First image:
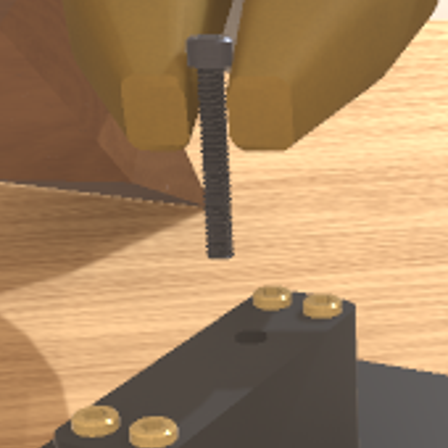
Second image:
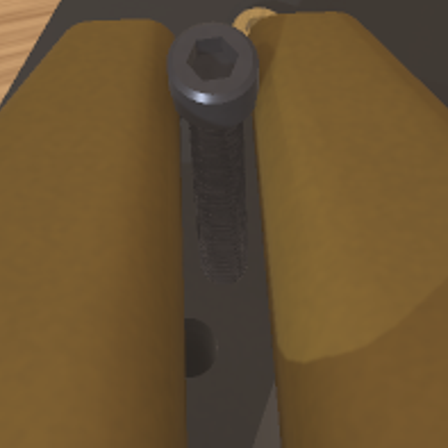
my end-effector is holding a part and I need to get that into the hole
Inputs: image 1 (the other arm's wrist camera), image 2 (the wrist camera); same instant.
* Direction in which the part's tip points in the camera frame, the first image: [-0.02, 0.93, 0.36]
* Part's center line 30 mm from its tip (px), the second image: (212, 61)
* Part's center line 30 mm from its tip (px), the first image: (209, 39)
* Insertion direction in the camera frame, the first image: [-0.02, 0.90, 0.43]
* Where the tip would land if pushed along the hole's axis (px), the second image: (227, 337)
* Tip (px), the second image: (223, 261)

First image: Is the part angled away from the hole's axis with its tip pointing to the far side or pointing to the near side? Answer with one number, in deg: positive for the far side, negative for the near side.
-5

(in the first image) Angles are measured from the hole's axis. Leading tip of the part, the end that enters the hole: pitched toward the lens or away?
Toward the lens

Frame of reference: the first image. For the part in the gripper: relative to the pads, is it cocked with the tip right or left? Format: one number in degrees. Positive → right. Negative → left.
0
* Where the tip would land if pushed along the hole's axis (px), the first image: (225, 339)
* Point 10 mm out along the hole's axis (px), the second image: (182, 288)
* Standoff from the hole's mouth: 12.6 mm
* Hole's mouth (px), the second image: (188, 347)

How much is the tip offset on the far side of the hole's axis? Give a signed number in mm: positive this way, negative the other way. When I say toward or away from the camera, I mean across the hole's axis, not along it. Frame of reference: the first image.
-0.3
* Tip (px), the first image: (220, 256)
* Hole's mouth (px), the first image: (250, 337)

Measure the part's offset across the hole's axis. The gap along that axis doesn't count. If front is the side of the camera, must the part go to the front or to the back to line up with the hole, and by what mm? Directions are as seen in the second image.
To the front, 0.6 mm.

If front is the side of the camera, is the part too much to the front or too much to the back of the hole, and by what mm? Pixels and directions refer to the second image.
Too much to the back, 0.6 mm.
